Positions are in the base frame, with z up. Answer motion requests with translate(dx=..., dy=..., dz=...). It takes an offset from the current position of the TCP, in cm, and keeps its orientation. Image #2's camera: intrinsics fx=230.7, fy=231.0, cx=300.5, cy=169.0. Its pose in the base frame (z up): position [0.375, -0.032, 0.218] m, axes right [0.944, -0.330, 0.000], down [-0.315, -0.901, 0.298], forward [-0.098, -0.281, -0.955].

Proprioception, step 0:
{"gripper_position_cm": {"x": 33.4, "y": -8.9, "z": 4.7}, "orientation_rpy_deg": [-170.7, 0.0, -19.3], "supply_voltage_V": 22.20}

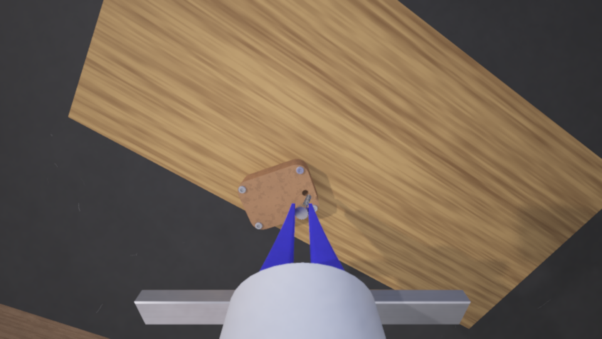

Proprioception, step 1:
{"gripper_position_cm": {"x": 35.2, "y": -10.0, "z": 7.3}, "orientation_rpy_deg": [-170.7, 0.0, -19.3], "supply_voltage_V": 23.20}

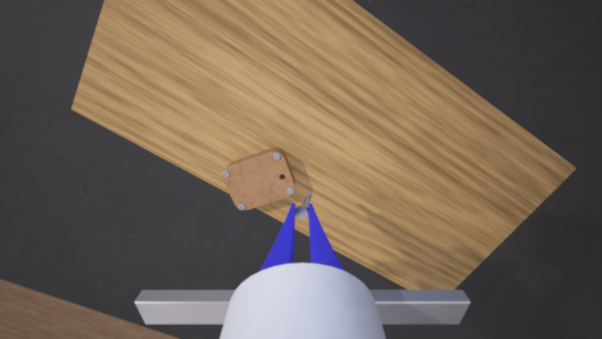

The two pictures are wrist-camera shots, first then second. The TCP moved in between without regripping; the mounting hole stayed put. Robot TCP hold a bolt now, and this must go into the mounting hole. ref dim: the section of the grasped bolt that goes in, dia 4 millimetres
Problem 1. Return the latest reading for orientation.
[-170.7, 0.0, -19.3]
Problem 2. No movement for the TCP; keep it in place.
translate(dx=0.0, dy=0.0, dz=0.0)
